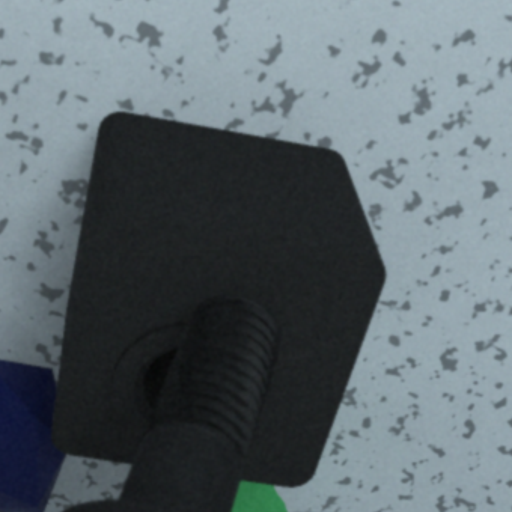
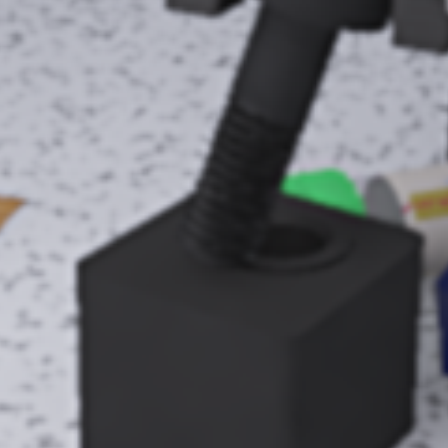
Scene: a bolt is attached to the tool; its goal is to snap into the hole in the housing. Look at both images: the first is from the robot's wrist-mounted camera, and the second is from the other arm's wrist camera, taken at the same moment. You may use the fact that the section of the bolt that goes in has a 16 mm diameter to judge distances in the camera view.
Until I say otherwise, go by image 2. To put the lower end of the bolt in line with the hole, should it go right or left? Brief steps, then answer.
Leading end at x=216, y=248, hole at x=281, y=234
Gap along the axis ≈ 2.4 mm
Pushed straight in, it lands at x=216, y=259
Its miss has a component of 65.3 px left
Scale that way ≈ 5.3 px/mm
Offset = 65.3 / 5.3 = 12.3 mm
Answer: Right
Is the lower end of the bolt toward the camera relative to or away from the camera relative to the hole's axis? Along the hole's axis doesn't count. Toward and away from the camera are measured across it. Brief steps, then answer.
Image 2: leading end at x=216, y=248, hole at x=281, y=234
Image 1: leading end at x=236, y=329, hole at x=190, y=391
Let g be the gap along the axis, d the offset away from image 2's camera, and s the offset to the right in image 2
s ≈ -12.3 mm
In image 2 it looks -2.7 mm out along the axis: 0.9 g + 0.44 d + 0.01 s = -2.7
In image 1 it looks -9.9 mm out along the axis: 0.59 g + 0.76 d + 0.26 s = -9.9
Solving: g = 2.3 mm, d = -10.6 mm
Answer: Toward
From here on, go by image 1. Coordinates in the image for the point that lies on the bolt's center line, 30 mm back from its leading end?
x=191, y=458
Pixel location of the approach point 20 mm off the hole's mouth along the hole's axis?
x=194, y=466
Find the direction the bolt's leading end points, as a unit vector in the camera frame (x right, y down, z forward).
[0.28, -0.63, 0.72]
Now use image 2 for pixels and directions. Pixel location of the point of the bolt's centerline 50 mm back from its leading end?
x=305, y=6
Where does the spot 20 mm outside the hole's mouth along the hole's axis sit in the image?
x=284, y=138
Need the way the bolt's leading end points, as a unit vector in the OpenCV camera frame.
[-0.34, 0.89, 0.29]
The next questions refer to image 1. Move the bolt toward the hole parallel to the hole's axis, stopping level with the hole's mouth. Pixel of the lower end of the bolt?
x=235, y=321
